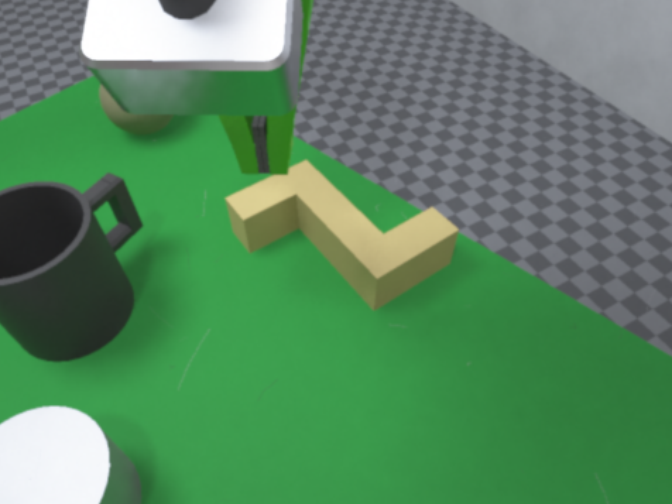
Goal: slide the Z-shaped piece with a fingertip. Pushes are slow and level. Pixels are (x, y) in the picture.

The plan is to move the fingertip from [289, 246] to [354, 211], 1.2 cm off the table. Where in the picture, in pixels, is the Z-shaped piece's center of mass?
[338, 230]

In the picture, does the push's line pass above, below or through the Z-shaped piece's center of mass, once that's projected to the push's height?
Above it

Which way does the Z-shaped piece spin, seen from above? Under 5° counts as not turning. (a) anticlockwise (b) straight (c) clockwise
c
